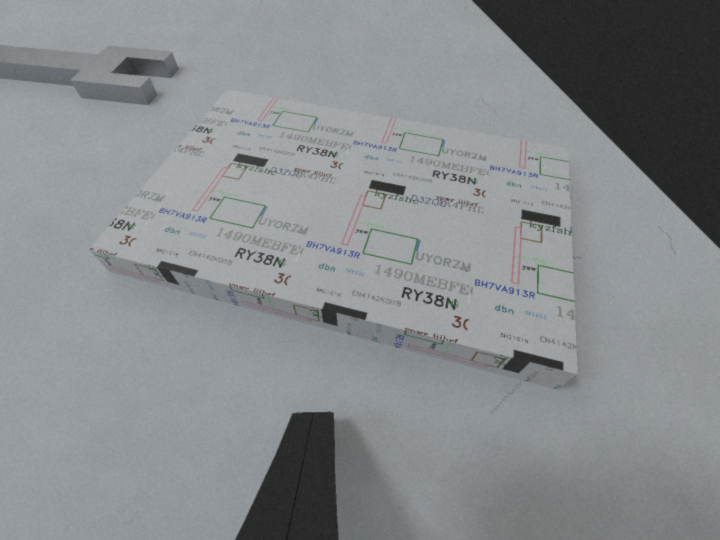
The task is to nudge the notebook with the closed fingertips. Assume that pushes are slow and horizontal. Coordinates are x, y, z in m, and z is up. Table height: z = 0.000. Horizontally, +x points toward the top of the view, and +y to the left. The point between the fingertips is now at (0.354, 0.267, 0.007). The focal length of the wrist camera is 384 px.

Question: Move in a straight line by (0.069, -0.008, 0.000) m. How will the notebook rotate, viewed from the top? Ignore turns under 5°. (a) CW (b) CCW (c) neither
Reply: c

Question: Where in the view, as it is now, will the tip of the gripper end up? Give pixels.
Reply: (352, 212)

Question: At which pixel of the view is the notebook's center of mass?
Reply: (354, 205)

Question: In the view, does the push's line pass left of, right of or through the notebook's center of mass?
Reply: Through it

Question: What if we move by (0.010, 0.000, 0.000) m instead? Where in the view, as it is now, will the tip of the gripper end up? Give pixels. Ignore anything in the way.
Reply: (316, 383)

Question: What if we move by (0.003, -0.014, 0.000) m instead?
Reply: (372, 411)

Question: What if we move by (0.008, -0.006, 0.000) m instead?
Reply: (340, 390)
